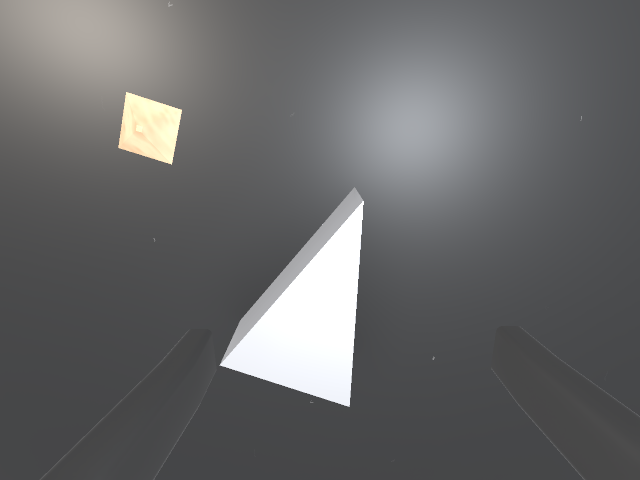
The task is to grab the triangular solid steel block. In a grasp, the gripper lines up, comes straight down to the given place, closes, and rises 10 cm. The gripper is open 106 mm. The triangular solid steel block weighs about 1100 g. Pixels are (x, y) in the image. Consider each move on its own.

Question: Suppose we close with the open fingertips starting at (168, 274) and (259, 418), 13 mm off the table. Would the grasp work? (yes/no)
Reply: no

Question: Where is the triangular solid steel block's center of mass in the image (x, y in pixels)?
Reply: (310, 309)

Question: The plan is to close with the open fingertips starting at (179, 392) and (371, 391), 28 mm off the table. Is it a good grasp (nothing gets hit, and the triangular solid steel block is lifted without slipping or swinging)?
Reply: No.
